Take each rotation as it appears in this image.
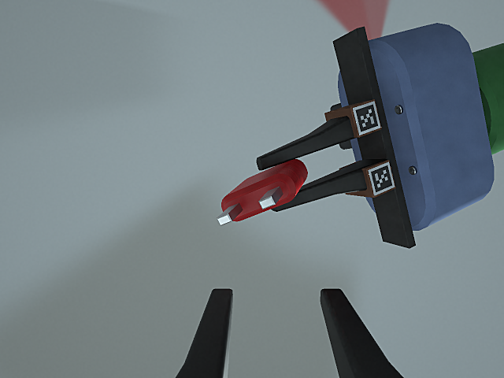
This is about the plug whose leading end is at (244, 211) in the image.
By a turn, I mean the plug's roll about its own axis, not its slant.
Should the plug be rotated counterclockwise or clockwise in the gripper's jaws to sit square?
Clockwise

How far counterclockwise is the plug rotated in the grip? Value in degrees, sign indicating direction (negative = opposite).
9
